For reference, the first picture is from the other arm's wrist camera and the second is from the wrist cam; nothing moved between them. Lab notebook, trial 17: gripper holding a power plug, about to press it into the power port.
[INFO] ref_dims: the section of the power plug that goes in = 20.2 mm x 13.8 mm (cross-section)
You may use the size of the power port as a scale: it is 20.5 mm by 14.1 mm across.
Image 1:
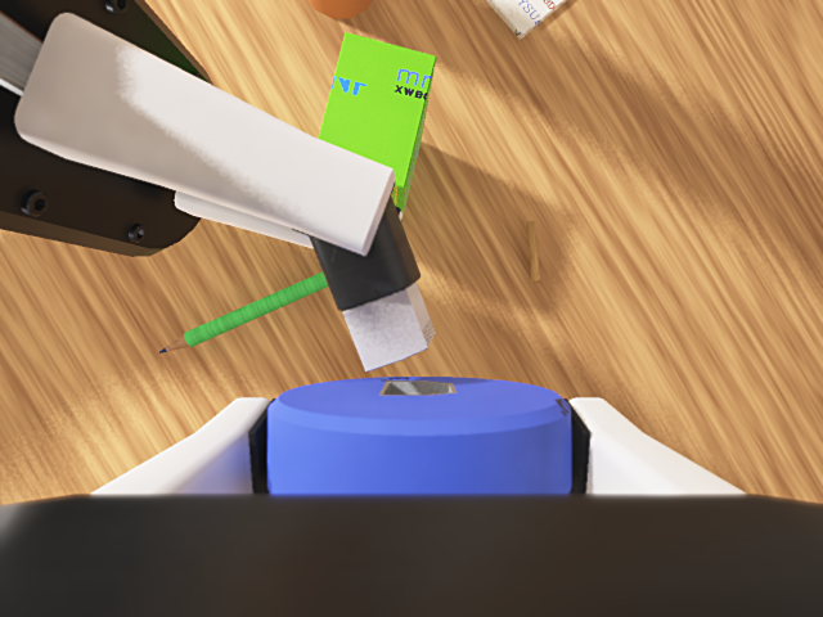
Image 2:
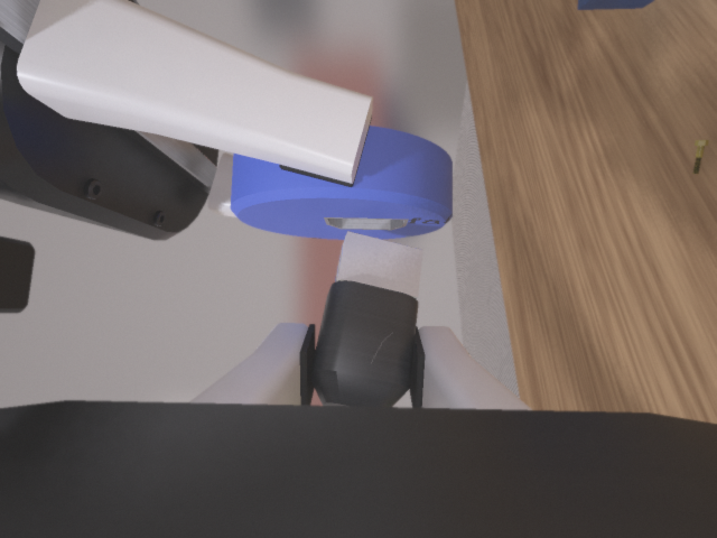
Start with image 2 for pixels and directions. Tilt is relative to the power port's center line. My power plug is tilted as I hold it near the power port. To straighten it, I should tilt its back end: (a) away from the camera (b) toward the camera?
a
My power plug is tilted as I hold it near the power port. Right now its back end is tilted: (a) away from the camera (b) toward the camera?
b
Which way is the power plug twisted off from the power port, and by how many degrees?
Clockwise, 10°
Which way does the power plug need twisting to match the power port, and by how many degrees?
Counterclockwise, 10°
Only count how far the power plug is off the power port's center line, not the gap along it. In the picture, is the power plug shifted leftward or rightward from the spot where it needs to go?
It's shifted rightward.
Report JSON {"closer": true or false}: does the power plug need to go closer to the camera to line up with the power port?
{"closer": false}
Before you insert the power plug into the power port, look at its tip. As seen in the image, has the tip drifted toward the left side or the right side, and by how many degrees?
The right side, 8 degrees
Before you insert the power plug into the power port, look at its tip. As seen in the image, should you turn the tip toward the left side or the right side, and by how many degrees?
The left side, 8 degrees
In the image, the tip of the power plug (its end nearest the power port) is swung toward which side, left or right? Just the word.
right
